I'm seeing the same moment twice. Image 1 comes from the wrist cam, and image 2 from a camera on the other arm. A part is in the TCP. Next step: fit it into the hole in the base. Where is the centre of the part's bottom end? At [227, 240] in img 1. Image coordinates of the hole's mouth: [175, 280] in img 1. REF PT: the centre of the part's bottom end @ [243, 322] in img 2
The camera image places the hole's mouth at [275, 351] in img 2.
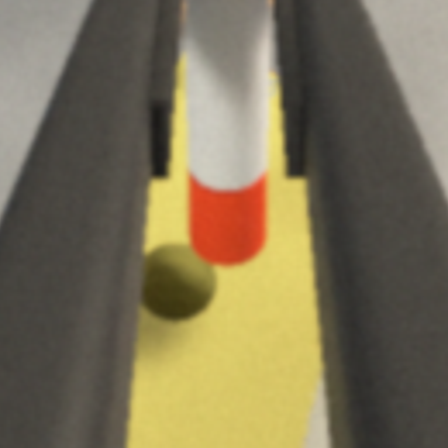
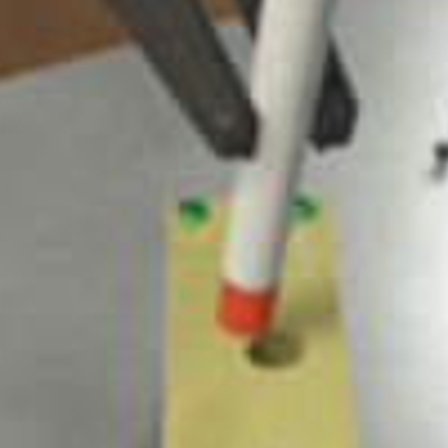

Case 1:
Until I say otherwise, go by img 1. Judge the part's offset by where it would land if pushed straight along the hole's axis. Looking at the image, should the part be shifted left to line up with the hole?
Yes
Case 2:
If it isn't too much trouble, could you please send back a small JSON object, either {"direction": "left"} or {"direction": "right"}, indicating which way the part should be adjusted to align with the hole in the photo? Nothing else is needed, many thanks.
{"direction": "left"}
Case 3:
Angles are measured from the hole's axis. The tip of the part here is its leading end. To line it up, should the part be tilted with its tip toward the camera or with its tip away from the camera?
Tilt it 7° with its tip away from the camera.
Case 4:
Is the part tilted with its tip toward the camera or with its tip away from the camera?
It's tilted 7° with its tip toward the camera.
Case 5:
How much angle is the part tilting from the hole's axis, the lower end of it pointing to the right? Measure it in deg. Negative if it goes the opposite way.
6
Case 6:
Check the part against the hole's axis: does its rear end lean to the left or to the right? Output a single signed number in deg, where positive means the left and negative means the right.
6
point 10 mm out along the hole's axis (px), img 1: [181, 227]
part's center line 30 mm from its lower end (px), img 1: [227, 41]
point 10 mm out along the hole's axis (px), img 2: [275, 308]
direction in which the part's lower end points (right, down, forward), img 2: [-0.10, 0.61, 0.78]
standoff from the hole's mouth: 8.3 mm
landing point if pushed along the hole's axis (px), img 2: [243, 358]
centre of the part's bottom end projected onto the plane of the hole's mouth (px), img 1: [221, 284]
